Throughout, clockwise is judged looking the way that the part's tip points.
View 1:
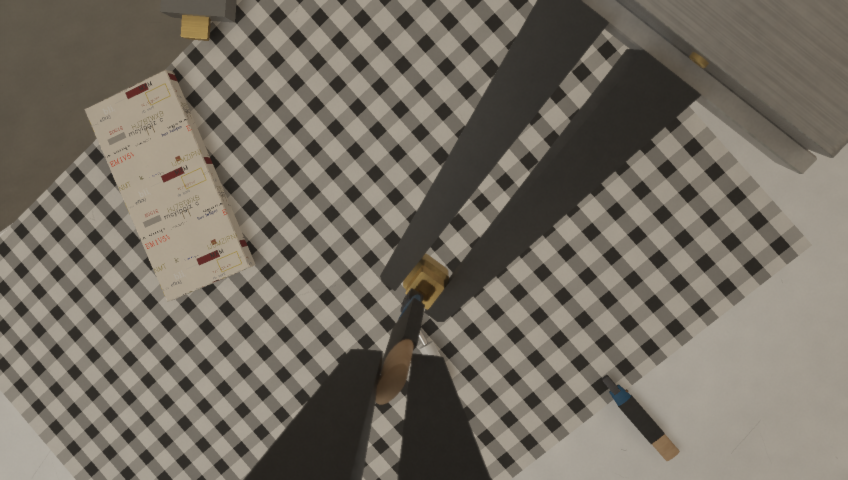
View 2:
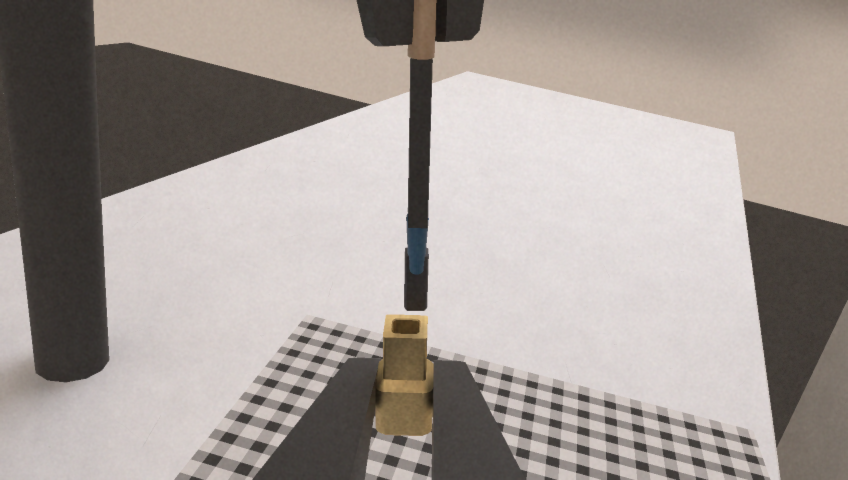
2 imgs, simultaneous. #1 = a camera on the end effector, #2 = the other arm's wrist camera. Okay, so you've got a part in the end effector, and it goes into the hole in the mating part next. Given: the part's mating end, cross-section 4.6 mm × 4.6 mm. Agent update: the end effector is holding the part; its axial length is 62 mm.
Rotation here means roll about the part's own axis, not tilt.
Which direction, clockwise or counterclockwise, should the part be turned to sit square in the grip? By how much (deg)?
counterclockwise, 29°
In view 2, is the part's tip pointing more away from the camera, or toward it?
away
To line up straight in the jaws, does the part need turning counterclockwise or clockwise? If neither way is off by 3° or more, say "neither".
counterclockwise
